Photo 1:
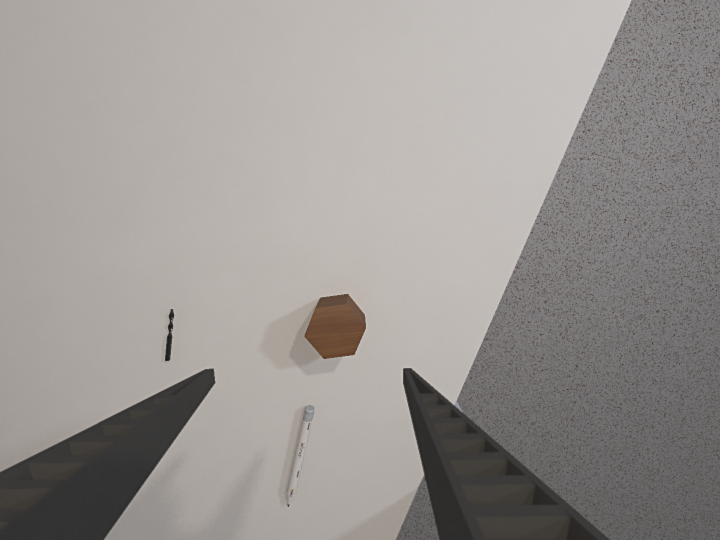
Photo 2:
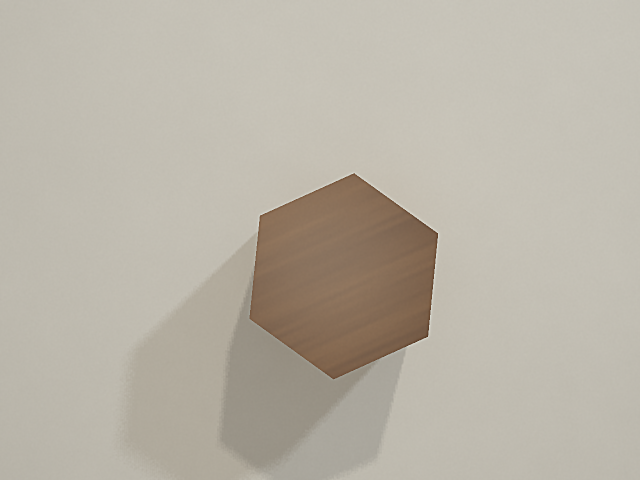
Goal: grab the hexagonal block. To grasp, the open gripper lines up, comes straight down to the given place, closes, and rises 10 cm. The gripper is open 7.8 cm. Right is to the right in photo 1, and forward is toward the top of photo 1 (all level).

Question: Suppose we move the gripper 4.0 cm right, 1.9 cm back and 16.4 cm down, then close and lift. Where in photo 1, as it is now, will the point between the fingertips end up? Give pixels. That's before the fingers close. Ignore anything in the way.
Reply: (376, 302)

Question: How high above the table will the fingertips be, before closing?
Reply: 2.4 cm

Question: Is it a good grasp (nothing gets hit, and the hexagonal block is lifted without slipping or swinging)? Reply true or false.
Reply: false
